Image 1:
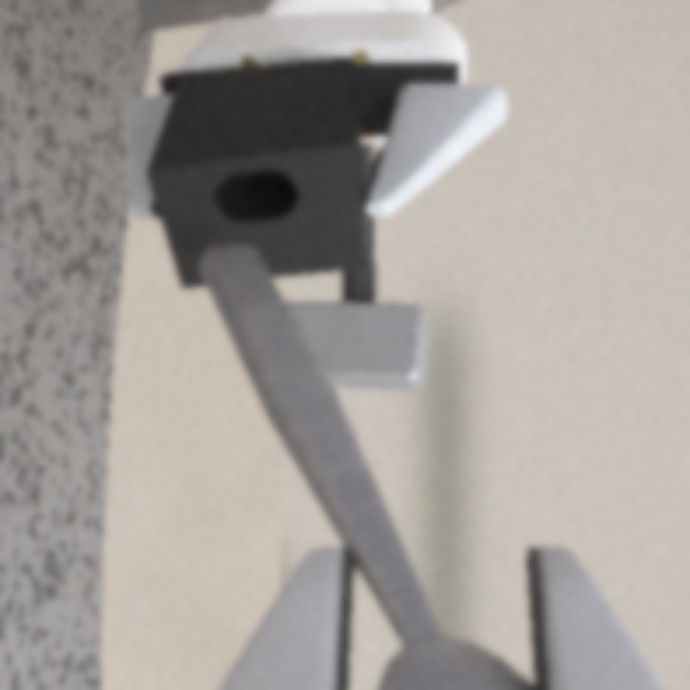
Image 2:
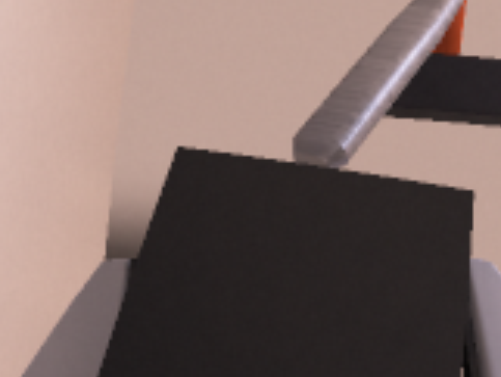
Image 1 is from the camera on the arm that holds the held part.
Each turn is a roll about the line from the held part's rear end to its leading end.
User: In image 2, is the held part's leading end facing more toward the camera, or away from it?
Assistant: Toward
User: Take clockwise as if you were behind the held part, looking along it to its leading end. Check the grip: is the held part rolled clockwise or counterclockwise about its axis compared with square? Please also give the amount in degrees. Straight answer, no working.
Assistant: Clockwise, 16°
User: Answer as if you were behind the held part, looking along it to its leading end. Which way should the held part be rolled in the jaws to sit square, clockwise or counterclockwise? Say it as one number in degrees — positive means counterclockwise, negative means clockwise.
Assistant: 16
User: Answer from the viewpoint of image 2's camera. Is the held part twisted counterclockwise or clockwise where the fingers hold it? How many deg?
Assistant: Counterclockwise, 16°
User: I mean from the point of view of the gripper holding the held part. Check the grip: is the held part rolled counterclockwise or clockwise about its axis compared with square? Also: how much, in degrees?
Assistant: Clockwise, 16°
